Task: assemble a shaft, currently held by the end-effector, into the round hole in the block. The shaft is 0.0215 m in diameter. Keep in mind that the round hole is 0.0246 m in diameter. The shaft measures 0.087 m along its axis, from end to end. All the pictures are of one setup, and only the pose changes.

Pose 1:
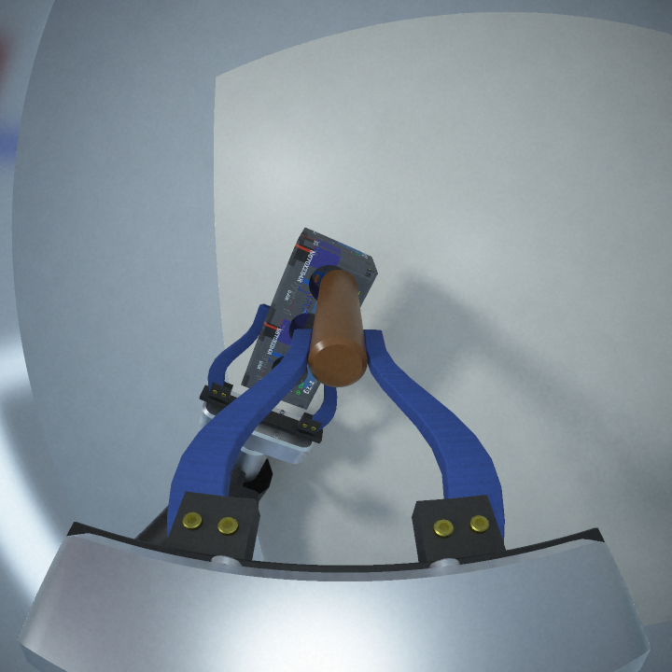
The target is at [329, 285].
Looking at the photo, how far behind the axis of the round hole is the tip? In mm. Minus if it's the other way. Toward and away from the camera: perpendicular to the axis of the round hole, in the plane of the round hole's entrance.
0

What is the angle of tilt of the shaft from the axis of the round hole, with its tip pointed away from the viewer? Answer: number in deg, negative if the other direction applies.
0

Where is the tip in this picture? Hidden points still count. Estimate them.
[338, 286]

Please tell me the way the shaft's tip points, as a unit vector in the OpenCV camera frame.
[0.01, -0.46, 0.89]

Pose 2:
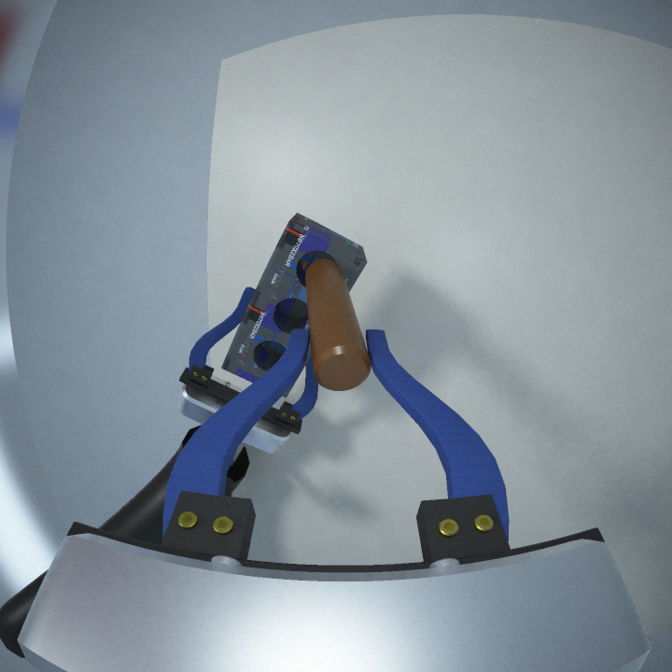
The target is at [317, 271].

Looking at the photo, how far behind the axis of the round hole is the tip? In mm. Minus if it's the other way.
1

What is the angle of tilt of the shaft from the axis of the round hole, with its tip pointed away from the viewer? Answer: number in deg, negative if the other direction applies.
-5

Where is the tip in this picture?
[323, 275]

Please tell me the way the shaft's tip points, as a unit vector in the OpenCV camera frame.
[-0.10, -0.56, 0.82]

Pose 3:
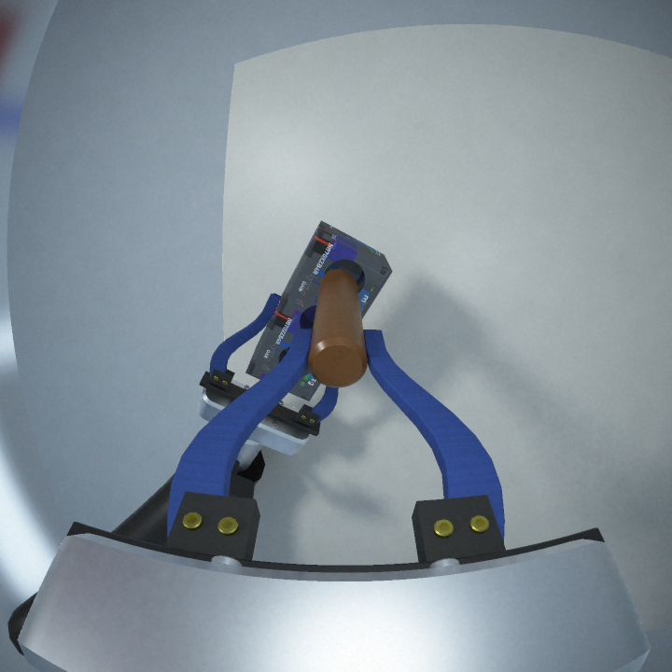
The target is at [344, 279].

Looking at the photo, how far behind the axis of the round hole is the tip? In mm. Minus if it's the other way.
2

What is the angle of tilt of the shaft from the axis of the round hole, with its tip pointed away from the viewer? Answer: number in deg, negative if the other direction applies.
0

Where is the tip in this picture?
[338, 285]

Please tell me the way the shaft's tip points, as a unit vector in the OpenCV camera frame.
[0.01, -0.47, 0.88]

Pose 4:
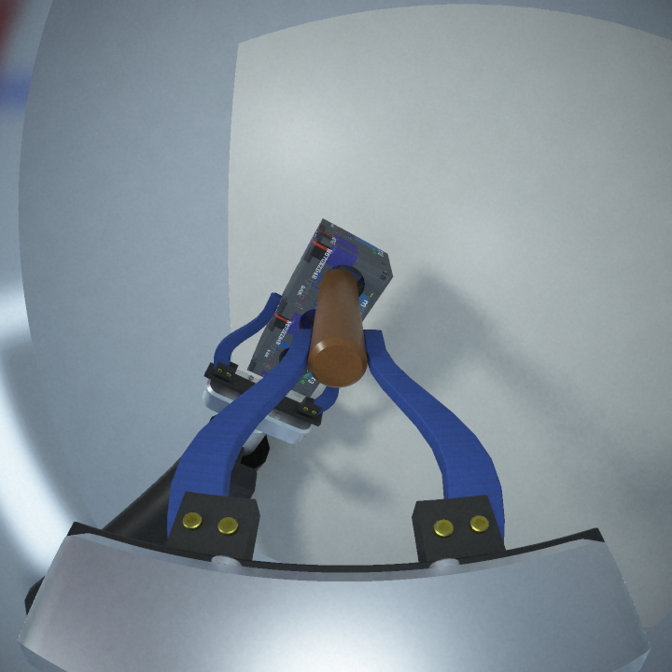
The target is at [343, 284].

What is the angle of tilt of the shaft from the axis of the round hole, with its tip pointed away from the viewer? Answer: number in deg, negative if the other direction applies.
6

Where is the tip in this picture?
[338, 285]

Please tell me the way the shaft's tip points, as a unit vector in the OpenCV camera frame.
[0.01, -0.47, 0.88]

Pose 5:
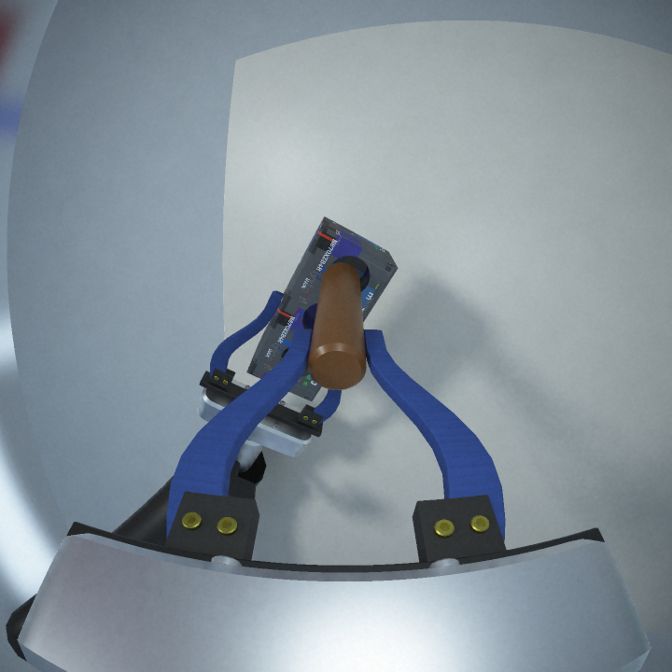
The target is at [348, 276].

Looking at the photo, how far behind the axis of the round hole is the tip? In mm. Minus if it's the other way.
1

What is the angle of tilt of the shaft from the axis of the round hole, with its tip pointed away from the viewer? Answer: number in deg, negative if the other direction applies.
-4

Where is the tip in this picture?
[341, 278]

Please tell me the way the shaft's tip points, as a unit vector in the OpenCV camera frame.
[0.03, -0.53, 0.85]

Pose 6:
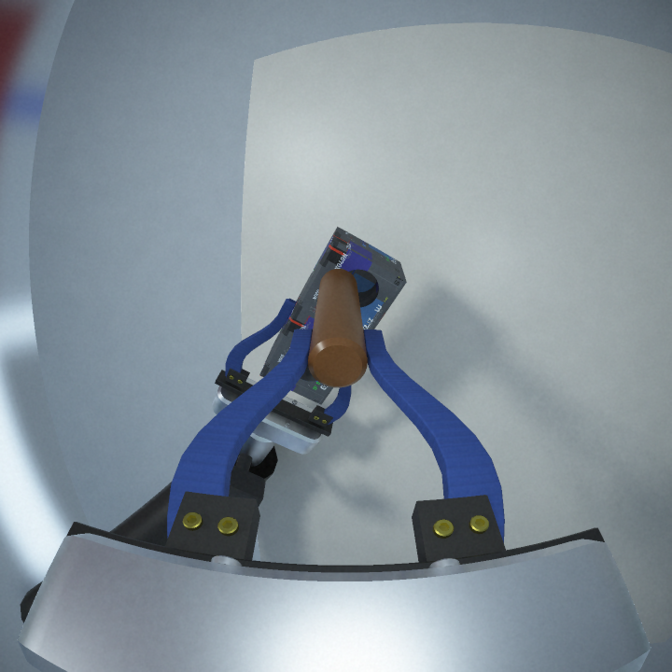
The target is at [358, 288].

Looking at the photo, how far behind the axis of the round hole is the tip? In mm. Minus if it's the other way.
-3

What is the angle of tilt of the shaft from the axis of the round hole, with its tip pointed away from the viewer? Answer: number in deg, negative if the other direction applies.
2

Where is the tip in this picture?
[338, 285]

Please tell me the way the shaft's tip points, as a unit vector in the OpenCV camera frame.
[0.01, -0.47, 0.88]

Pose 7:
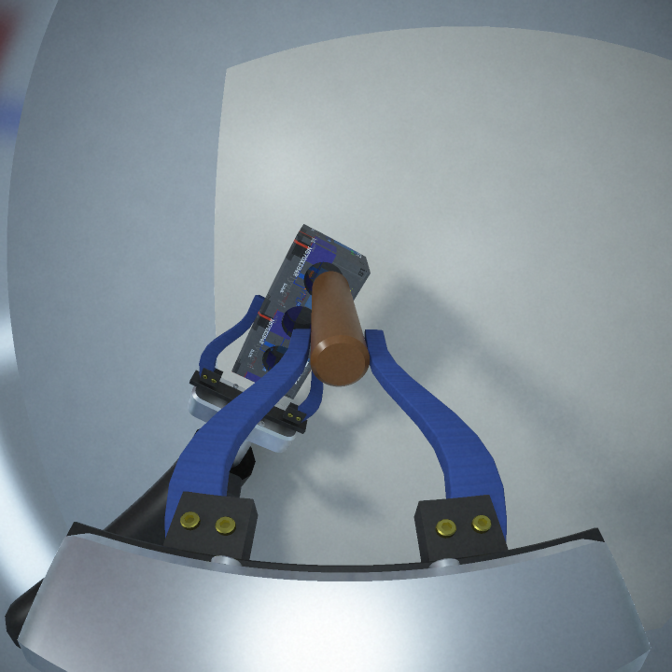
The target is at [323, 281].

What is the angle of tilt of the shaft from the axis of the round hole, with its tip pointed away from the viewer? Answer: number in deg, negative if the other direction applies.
2

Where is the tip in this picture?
[330, 288]

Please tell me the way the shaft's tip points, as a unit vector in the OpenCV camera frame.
[-0.05, -0.44, 0.89]

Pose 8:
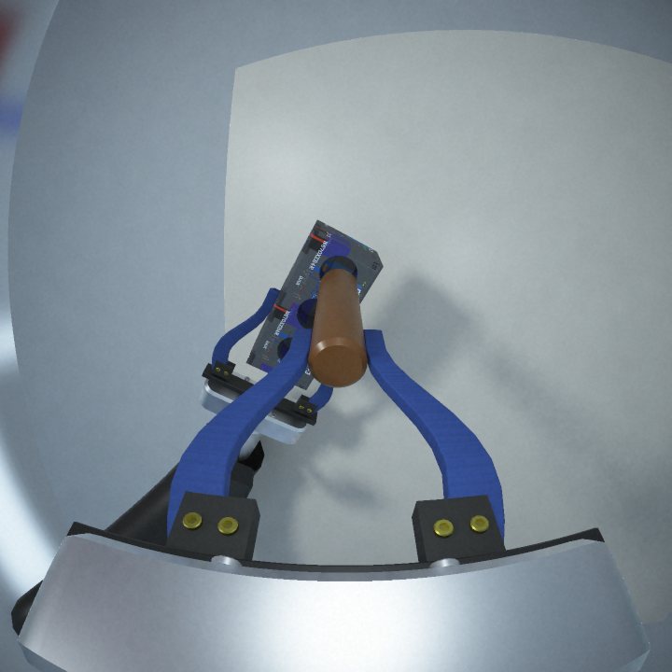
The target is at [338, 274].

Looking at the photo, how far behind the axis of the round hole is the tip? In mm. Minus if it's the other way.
0

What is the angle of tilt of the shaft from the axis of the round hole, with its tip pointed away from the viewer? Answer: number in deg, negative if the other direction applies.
0

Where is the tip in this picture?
[338, 285]

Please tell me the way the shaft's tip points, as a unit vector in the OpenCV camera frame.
[0.01, -0.47, 0.88]
